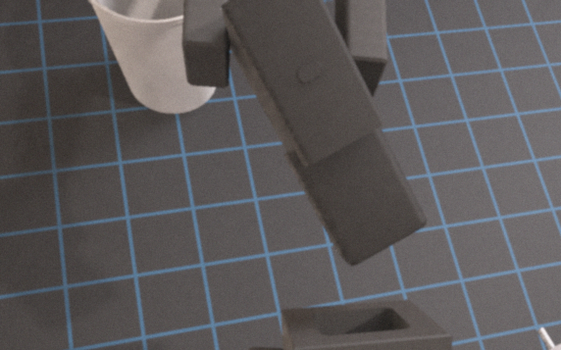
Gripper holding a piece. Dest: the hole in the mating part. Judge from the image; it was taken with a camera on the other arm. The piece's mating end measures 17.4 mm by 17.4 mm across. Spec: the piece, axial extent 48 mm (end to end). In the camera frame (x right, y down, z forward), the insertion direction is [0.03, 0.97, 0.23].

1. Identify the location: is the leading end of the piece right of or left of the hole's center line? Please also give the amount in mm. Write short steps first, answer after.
Tip at (382, 240), hole at (359, 320)
Gap along the axis ≈ 15.8 mm
Pushed straight in, it lands at (384, 316)
Its miss has a component of 25.2 px right
Scale that way ≈ 4.92 px/mm
Offset = 25.2 / 4.92 = 5.1 mm
=> right, 5.1 mm
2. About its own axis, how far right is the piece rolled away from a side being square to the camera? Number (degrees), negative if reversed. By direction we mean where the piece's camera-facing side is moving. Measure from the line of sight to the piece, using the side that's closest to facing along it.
+6
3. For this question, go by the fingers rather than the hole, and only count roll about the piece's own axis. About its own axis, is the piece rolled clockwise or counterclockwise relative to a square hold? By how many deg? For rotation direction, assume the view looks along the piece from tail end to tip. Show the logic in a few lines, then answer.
Across its tip, its midline runs from (346, 260) to (418, 220)
Square in the fingers, that would run from (346, 260) to (418, 220)
So it's rolled about 0°
=> 0 degrees
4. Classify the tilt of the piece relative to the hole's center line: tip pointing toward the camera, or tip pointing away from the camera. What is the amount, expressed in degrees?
away, 4 degrees
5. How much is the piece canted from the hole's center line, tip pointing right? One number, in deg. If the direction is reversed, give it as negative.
+26
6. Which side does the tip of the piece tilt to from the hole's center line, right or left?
right
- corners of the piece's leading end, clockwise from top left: (340, 254), (408, 216), (428, 224), (352, 267)
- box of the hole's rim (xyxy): [310, 306, 413, 336]
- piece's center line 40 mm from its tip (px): (282, 51)
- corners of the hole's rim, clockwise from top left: (310, 313), (391, 306), (413, 328), (321, 336)
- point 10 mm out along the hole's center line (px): (357, 271)
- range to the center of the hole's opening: 13.3 cm
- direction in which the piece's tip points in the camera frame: [0.47, 0.85, 0.26]
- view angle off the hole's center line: 75 degrees
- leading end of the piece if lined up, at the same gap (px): (356, 243)
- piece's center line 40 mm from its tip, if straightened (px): (377, 27)
